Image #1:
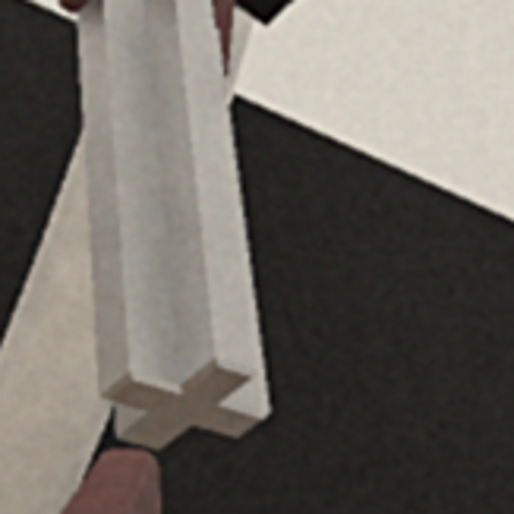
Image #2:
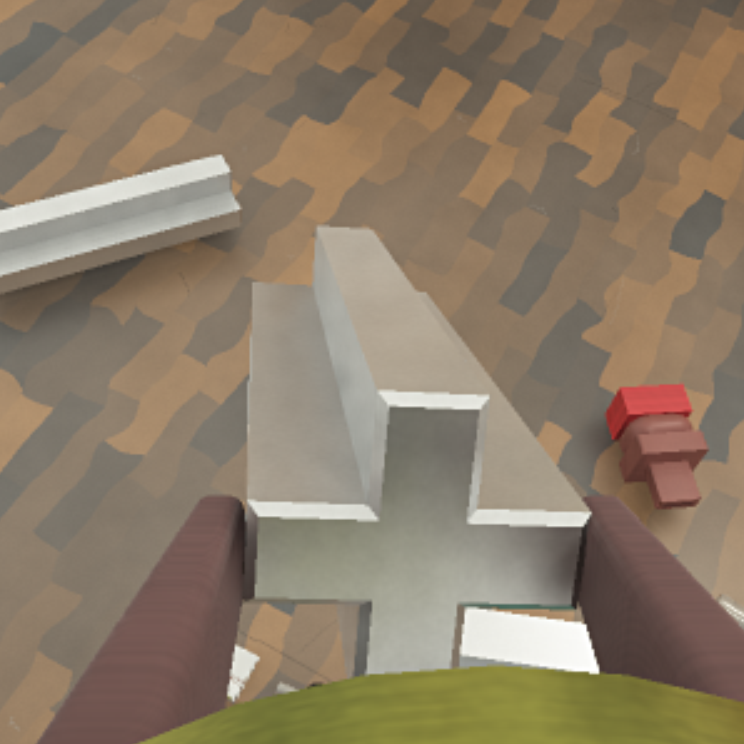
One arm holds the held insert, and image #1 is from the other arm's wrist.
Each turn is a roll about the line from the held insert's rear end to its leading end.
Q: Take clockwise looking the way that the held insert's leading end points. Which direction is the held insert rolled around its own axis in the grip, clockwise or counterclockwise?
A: clockwise
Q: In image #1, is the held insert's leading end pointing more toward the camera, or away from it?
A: toward
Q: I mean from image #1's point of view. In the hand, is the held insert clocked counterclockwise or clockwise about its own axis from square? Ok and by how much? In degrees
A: counterclockwise, 4.3 degrees
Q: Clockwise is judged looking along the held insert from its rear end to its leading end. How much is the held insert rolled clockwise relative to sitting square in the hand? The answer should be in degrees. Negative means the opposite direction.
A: +4.3
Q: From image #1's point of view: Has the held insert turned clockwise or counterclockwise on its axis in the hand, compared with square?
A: counterclockwise
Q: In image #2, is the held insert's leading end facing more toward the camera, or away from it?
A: away
